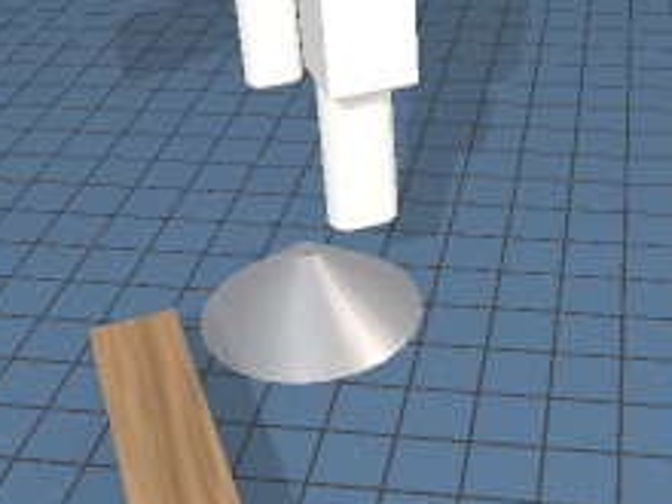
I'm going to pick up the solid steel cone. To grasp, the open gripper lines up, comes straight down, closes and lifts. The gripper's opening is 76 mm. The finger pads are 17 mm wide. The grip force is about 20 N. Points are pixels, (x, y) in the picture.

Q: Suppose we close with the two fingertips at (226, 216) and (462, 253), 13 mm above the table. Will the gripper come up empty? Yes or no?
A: Yes
